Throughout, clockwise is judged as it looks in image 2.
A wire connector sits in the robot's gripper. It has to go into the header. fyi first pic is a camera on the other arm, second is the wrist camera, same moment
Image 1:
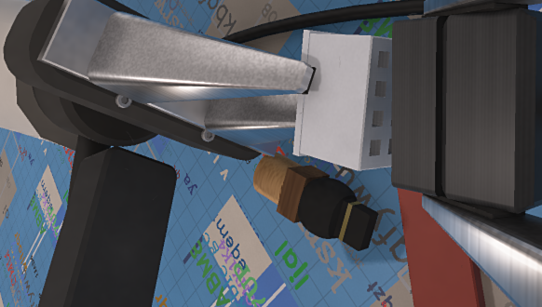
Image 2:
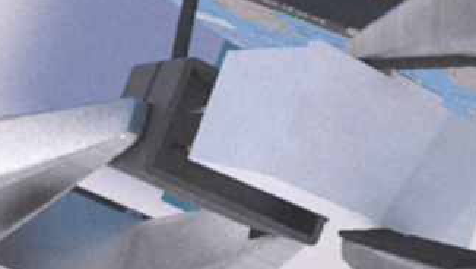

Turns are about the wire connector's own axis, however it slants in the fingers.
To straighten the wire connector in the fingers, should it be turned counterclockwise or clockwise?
counterclockwise

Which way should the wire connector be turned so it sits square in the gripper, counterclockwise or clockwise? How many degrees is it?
21° counterclockwise
